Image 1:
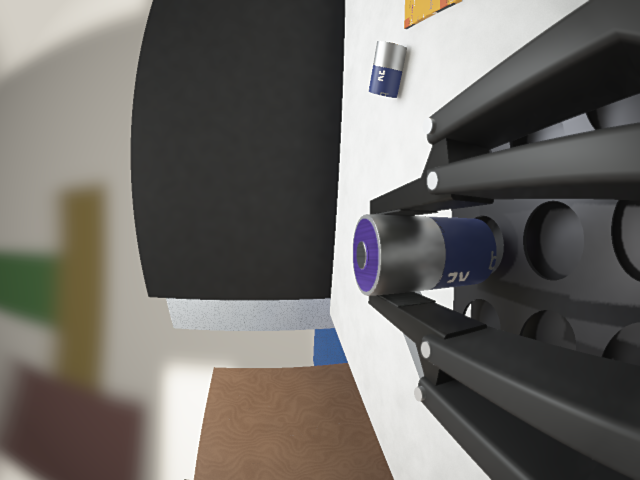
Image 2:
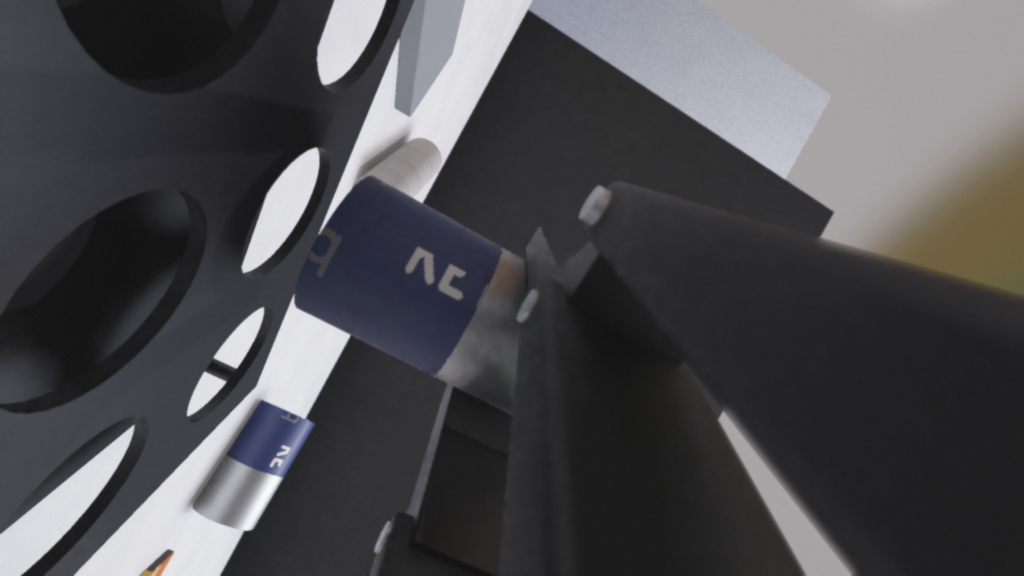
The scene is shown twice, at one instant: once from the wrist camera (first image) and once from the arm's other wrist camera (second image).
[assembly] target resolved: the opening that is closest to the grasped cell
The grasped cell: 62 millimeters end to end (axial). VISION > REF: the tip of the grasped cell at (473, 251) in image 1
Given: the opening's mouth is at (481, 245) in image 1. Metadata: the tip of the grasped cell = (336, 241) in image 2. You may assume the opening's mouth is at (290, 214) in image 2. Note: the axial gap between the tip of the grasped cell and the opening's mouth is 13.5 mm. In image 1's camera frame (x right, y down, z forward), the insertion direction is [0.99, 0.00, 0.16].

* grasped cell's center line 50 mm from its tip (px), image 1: (388, 254)
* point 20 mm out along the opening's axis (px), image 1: (456, 246)
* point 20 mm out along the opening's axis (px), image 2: (370, 256)
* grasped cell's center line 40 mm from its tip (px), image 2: (496, 326)
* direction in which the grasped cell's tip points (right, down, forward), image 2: [-0.87, -0.47, -0.16]
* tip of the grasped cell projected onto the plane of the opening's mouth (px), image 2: (278, 210)
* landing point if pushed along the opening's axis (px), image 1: (490, 250)
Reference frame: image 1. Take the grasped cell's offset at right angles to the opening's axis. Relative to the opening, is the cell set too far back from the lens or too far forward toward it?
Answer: Too far forward toward the lens, 6.8 mm.
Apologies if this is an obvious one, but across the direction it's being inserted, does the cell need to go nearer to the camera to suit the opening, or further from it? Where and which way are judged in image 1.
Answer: further
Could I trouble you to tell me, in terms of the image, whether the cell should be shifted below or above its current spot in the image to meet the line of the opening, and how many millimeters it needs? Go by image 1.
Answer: Above, 2.7 mm
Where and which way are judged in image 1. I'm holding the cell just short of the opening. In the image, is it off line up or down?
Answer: down
